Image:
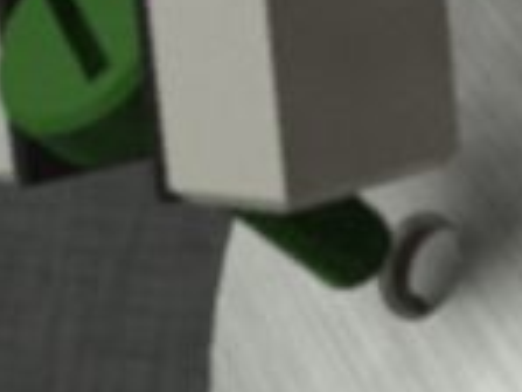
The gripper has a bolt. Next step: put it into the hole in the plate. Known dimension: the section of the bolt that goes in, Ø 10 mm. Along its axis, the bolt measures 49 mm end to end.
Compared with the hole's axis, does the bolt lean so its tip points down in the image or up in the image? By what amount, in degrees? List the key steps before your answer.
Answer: Tip at [355, 250]
30 mm back along its center line: [200, 127]
If it were straight, that would be at [141, 189]
The difference has a component of 74.8 px up in the image
At about 10.55 px/mm, that's 74.8 / 10.55 = 7.1 mm
Its back end leans asin(7.1 / 30) = 14° that way, so its tip points down in the image
=> 14 deg down
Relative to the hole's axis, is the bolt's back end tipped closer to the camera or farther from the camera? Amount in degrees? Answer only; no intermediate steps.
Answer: 9 deg closer
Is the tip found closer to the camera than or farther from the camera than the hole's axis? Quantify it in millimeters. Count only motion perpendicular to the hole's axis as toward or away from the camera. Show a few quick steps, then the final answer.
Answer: Tip at [355, 250], hole at [418, 265]
Gap along the axis ≈ 11.4 mm
Pushed straight in, it lands at [423, 269]
Its miss has a component of 5.6 px closer to the camera
Scale that way ≈ 6.44 px/mm
Offset = 5.6 / 6.44 = 0.9 mm
=> 0.9 mm closer
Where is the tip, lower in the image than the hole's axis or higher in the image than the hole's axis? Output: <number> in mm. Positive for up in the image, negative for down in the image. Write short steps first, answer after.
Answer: Tip at [355, 250], hole at [418, 265]
Gap along the axis ≈ 11.4 mm
Pushed straight in, it lands at [423, 269]
Its miss has a component of 2.8 px down in the image
Scale that way ≈ 8.79 px/mm
Offset = 2.8 / 8.79 = 0.3 mm
=> -0.3
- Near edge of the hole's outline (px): [451, 275]
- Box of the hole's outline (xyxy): [383, 220, 454, 311]
